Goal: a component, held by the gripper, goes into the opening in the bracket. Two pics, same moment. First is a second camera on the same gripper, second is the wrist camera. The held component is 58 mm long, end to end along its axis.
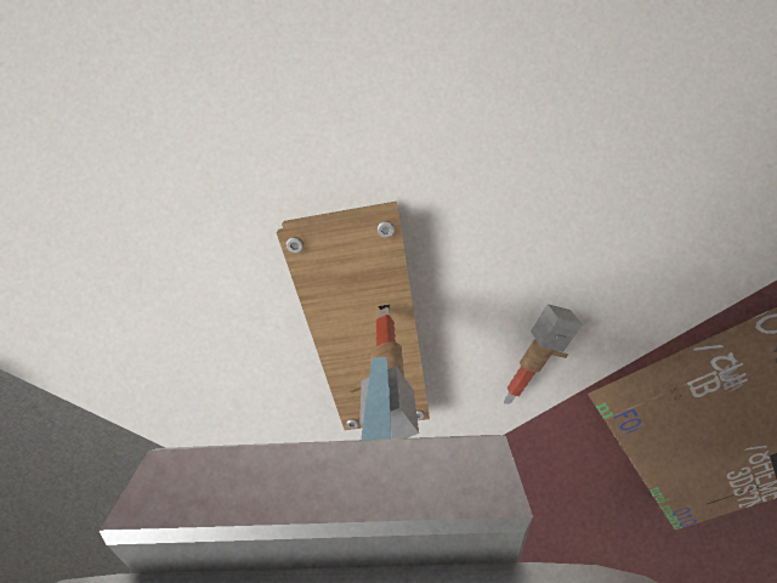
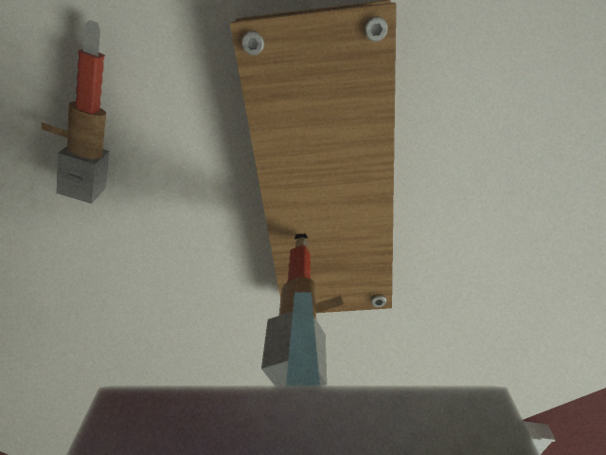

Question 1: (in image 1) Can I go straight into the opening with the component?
No. Twist the component 19 deg clockwise, as seen from its rear end. Then push it straight in.
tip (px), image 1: (384,309)
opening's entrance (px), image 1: (384,307)
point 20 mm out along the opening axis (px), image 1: (385,337)
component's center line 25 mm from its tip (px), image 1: (386,348)
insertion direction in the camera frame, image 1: [-0.02, -0.52, 0.85]
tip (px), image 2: (300,238)
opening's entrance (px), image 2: (300,236)
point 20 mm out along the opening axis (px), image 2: (299,271)
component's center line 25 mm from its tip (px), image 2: (298,284)
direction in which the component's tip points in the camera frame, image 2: [0.02, -0.54, 0.84]
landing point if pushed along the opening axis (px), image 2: (301,236)
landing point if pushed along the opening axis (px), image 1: (384,307)
